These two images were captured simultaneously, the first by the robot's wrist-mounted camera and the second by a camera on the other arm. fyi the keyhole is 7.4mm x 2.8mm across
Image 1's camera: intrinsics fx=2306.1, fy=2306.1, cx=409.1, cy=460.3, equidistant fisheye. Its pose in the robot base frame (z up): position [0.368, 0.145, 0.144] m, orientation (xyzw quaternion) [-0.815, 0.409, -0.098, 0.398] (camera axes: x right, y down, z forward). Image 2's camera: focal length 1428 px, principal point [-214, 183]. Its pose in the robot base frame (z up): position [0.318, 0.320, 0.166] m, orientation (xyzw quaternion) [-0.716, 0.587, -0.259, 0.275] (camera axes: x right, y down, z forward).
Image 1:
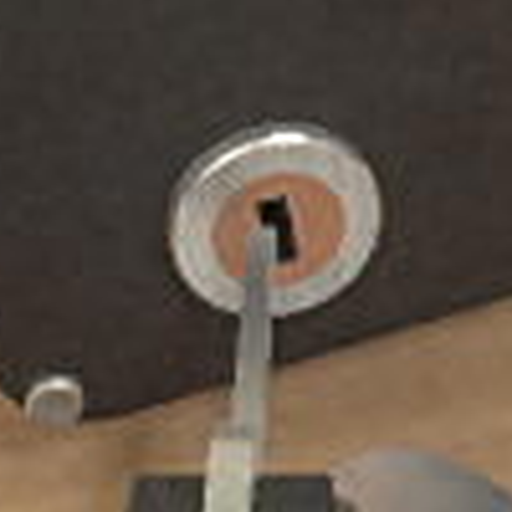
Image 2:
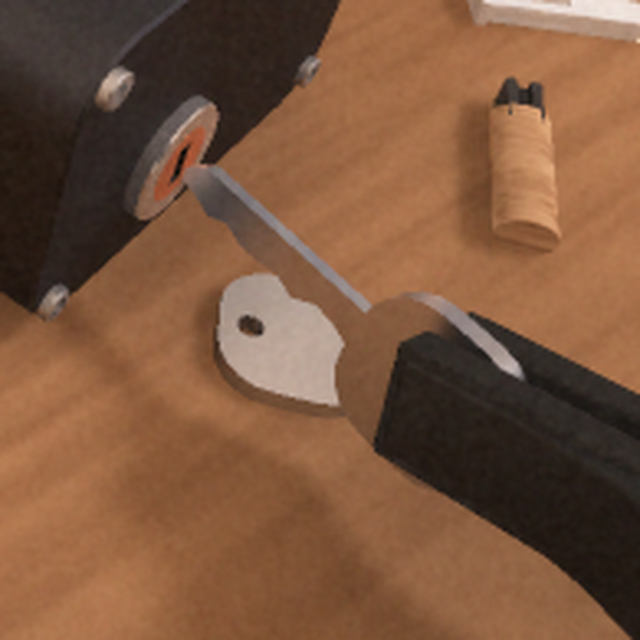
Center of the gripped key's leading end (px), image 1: [264, 238]
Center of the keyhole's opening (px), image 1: [278, 231]
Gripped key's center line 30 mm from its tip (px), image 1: [246, 460]
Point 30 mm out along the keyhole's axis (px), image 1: [358, 427]
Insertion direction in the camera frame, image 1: [-0.26, -0.62, 0.74]
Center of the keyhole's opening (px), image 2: [179, 164]
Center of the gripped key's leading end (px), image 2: [189, 171]
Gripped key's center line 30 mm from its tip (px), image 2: [342, 313]
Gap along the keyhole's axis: 2.3 mm
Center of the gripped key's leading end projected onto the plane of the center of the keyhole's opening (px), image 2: [175, 163]
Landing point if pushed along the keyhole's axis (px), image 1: [258, 225]
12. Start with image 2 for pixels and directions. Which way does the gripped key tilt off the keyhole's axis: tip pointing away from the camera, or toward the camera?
Away
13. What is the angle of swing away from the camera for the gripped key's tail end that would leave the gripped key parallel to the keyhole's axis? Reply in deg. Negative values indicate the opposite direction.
11
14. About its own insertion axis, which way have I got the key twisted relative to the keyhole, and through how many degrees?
Clockwise, through 10 degrees.
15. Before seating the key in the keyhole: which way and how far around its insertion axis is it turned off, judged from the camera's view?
clockwise 10°
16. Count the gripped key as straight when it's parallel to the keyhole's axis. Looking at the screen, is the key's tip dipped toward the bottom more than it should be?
No
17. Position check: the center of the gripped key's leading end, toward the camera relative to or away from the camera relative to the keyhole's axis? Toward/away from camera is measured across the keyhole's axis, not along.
Toward
